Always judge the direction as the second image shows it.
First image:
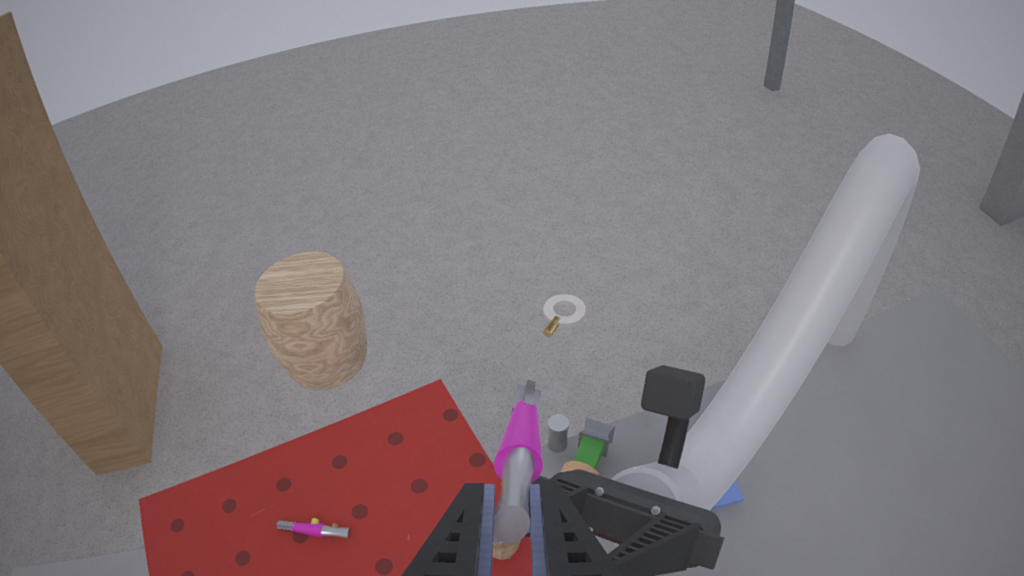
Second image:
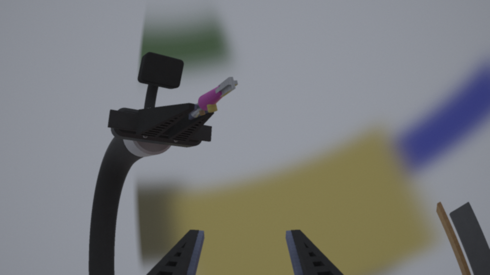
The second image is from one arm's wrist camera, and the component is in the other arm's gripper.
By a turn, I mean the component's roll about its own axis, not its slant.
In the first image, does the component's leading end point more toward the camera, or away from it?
Away
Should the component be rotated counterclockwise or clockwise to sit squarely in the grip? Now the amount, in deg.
Clockwise, 16 deg
